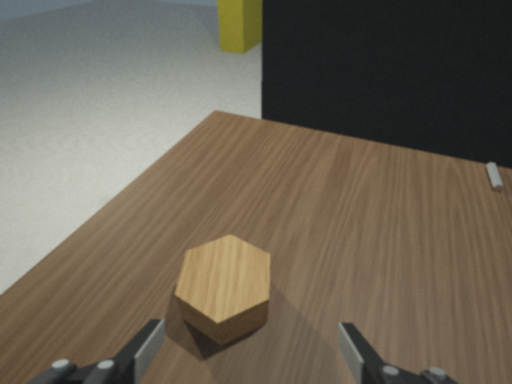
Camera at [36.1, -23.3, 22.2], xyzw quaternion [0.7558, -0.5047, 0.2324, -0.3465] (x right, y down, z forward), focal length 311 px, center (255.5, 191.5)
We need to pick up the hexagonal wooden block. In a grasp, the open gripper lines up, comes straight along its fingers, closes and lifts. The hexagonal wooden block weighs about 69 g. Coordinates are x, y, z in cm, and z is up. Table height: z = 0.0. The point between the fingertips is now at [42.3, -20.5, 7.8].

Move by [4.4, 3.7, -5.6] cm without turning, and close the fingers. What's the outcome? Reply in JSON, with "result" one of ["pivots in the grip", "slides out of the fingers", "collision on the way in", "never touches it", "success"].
{"result": "success"}

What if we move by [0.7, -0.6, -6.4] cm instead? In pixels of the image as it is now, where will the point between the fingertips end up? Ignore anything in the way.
[266, 373]

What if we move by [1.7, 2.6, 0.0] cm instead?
[218, 283]

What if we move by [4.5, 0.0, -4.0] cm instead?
[278, 297]
